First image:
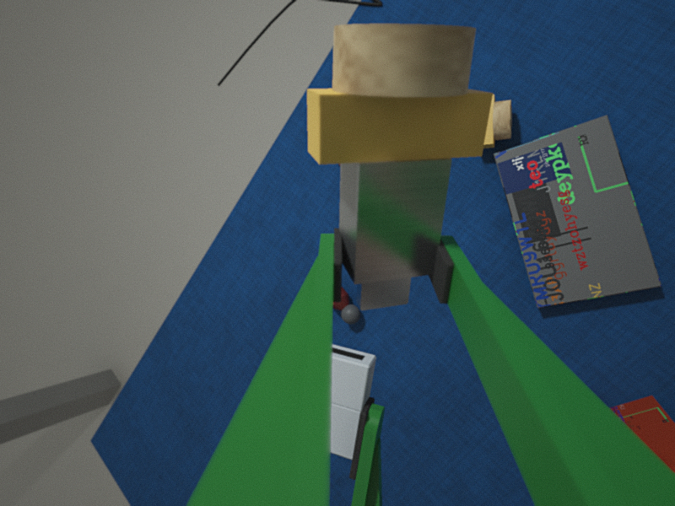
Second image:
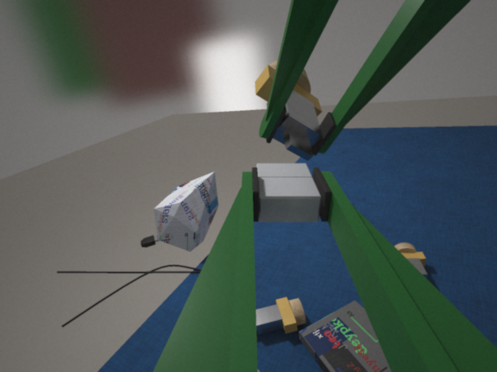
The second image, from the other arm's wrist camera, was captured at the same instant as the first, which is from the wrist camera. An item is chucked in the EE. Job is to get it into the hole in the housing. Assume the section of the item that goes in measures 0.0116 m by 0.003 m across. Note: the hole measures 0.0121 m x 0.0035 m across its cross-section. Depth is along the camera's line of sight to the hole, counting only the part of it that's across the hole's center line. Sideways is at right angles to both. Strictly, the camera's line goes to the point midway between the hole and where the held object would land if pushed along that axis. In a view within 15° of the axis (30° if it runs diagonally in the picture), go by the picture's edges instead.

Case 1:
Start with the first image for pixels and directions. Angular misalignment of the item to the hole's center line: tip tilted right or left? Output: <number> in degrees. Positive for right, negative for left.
+5
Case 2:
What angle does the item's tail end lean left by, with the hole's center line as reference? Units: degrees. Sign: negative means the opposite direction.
+5
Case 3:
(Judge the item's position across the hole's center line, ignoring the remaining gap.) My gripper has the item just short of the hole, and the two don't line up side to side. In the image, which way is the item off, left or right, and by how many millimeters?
Right, 8.0 mm
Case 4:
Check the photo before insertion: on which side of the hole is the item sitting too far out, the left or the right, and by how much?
The right, 8.0 mm
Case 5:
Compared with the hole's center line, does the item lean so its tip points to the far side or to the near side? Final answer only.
far side
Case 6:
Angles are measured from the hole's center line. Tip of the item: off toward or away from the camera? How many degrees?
Away, 21°
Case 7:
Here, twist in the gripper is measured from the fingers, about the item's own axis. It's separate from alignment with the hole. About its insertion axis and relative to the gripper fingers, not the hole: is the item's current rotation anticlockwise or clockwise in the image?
anticlockwise
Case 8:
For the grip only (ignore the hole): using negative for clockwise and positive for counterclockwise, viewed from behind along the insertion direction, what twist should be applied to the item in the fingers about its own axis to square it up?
-15°
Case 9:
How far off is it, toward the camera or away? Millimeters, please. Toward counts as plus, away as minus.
+3.9 mm
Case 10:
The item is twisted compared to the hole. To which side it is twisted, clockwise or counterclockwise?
Counterclockwise
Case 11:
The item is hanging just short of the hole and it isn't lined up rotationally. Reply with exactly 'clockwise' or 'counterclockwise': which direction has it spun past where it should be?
counterclockwise
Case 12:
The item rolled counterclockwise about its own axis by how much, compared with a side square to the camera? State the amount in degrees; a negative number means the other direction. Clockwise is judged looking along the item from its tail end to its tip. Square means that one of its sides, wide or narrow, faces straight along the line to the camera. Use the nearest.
+23
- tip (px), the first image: (382, 303)
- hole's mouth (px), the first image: (340, 352)
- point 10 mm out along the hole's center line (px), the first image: (346, 313)
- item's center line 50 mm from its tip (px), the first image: (401, 65)
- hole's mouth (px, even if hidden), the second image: (280, 173)
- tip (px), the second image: (299, 153)
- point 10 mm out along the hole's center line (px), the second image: (278, 162)
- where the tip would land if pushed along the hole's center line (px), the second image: (306, 168)
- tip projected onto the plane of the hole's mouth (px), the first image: (372, 363)
